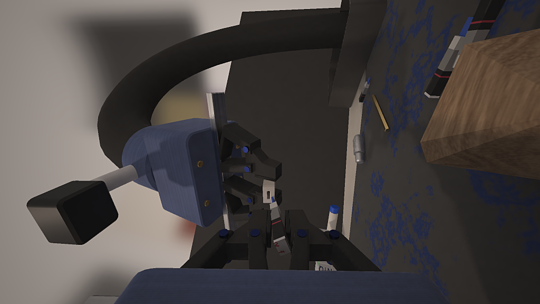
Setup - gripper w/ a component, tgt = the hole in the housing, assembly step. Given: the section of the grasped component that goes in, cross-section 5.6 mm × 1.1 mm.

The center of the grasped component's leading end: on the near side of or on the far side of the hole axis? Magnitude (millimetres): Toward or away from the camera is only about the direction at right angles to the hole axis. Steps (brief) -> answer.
Tip at [273, 199], hole at [268, 195]
Gap along the axis ≈ 0.4 mm
Pushed straight in, it lands at [273, 199]
Its miss has a component of 4.0 px to the far side
Scale that way ≈ 1.26 px/mm
Offset = 4.0 / 1.26 = 3.2 mm
=> 3.2 mm to the far side
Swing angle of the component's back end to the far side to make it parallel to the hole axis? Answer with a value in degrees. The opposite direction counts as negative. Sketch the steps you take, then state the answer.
If it were straight, the component would be seen about 35° from end-on
It's seen about 29° from end-on
Its back end leans 35 - 29 = 6° to the near side, so its tip points to the far side
=> 6
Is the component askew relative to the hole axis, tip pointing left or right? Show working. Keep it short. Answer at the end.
Tip at [273, 199]
30 mm back along its center line: [279, 228]
If it were straight, that would be at [272, 234]
The difference has a component of 6.3 px right
At about 1.93 px/mm, that's 6.3 / 1.93 = 3.3 mm
Its back end leans asin(3.3 / 30) = 6° that way, so its tip points left
=> Left
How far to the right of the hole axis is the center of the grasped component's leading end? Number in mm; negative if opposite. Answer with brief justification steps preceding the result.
Tip at [273, 199], hole at [268, 195]
Gap along the axis ≈ 0.4 mm
Pushed straight in, it lands at [273, 199]
Its miss has a component of 5.0 px right
Scale that way ≈ 1.48 px/mm
Offset = 5.0 / 1.48 = 3.4 mm
=> 3.4
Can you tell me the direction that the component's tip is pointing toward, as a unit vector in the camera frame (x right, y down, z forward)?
[-0.08, -0.24, 0.97]
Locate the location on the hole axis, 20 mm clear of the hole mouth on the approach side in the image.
[267, 215]
